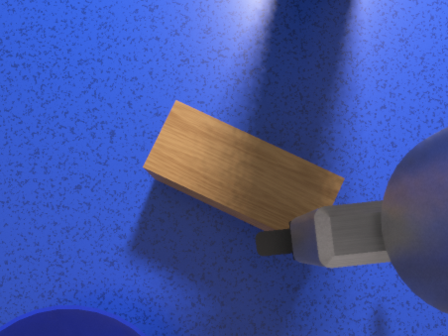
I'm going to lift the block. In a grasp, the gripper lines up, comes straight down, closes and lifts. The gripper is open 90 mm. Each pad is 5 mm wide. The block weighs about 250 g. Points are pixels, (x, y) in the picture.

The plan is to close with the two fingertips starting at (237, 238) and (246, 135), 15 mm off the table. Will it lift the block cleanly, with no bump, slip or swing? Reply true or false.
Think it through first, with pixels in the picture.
Way in: clear.
The fingers overlap it by 34 mm from their tips.
Width at the pads: 64 mm
Once gripped, the pads press on it about 20° from head-on.
Weight: about 250 g
Center of mass: (241, 178), 2 mm horizontally from the middle of where it's gripped
The pads can hold that.
Answer: true
